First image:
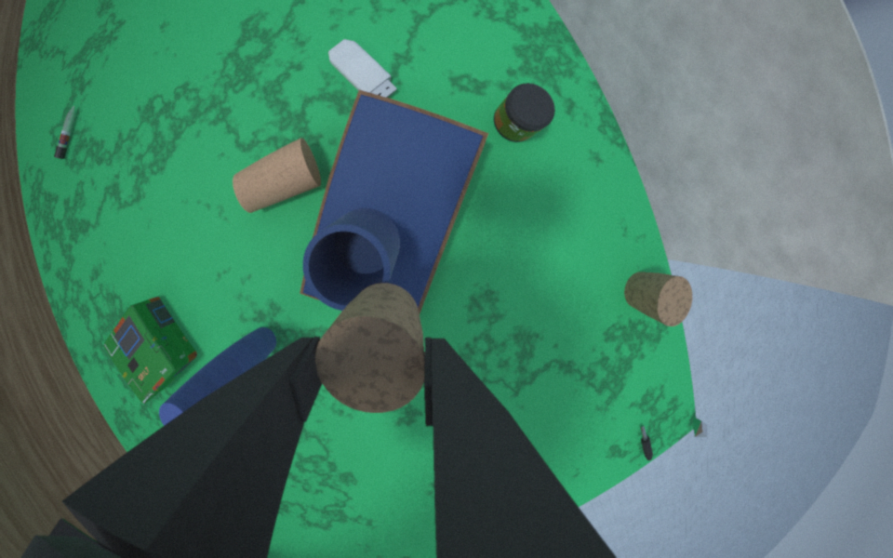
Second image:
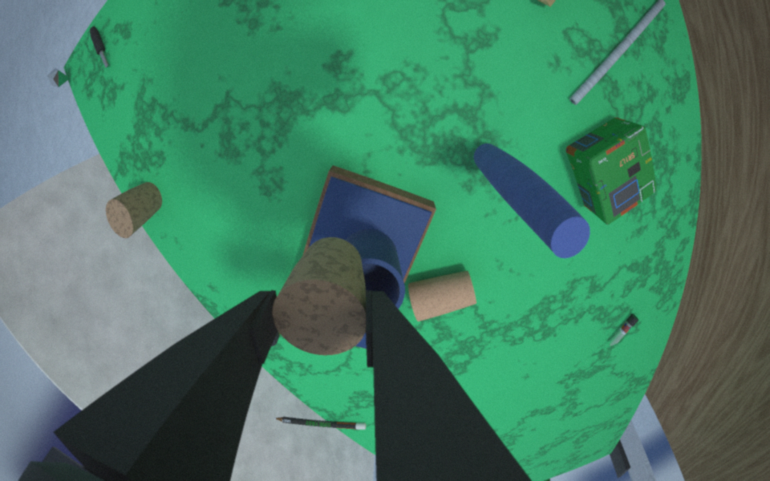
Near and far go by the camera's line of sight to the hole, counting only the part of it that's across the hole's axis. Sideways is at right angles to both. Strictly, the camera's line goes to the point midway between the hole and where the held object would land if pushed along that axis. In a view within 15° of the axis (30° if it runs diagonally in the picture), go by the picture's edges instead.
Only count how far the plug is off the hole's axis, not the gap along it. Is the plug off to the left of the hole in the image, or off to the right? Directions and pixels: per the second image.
It's off to the left.
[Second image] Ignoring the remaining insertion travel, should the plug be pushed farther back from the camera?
Yes.
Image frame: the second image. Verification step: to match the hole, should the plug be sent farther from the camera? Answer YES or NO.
YES
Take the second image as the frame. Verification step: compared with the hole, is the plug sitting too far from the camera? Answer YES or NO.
NO
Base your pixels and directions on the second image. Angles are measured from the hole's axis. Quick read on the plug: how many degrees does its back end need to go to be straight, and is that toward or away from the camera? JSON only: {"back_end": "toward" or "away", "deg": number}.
{"back_end": "toward", "deg": 4}
